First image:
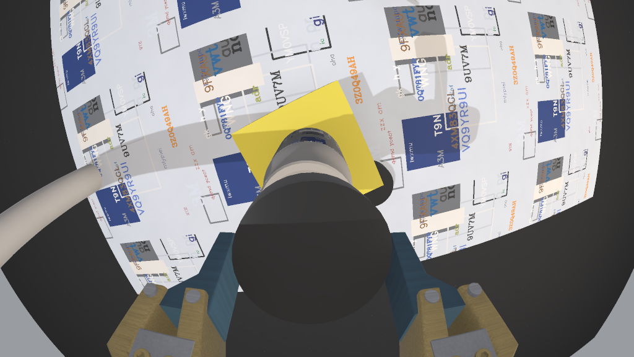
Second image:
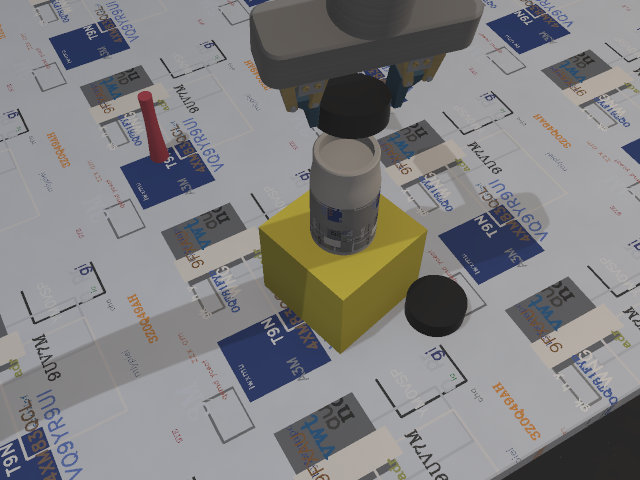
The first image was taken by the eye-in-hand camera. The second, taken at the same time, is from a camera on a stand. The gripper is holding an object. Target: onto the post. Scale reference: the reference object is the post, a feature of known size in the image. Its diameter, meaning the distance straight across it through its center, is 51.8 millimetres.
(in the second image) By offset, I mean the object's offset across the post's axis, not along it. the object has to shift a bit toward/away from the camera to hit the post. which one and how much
toward, 2.0 mm
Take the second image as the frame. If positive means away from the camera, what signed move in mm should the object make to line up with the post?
-2.0 mm
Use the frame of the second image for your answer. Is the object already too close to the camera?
No
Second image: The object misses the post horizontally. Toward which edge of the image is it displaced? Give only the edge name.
right
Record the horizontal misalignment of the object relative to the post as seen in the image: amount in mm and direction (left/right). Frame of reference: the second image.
1.5 mm right
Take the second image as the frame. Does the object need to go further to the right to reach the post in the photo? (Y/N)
N
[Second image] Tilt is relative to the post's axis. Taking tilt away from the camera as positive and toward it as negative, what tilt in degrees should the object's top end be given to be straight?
-10°
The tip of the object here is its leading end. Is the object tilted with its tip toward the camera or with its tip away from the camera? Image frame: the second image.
It's tilted 10° with its tip toward the camera.
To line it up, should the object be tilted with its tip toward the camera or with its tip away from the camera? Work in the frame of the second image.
Tilt it 10° with its tip away from the camera.
